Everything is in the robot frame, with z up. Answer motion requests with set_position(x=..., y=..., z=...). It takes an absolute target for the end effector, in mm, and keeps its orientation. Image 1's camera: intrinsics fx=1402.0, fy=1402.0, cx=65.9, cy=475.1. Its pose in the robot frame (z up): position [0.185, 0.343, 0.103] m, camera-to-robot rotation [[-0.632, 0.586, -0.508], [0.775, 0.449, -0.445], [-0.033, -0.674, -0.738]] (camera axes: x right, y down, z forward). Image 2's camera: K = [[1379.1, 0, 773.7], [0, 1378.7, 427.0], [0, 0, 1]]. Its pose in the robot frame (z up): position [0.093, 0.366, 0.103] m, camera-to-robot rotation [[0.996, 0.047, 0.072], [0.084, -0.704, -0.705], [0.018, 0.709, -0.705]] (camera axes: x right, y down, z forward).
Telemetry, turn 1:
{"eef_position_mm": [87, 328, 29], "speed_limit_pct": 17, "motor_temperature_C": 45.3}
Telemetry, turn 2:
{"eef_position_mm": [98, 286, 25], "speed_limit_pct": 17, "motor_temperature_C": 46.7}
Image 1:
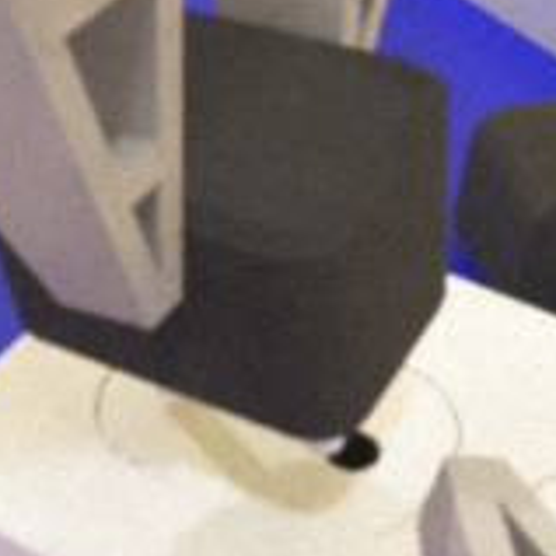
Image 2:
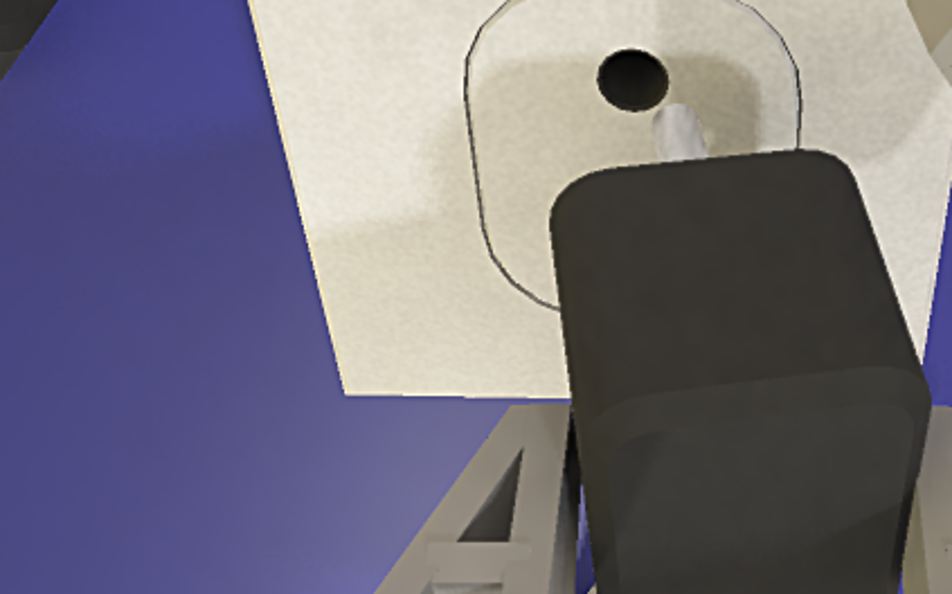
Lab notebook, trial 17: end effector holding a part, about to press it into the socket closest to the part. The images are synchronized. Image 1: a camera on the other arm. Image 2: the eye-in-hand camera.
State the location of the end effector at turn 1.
[87, 328, 29]
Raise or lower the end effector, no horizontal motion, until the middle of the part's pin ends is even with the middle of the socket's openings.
set_position(x=98, y=286, z=22)
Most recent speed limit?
17%
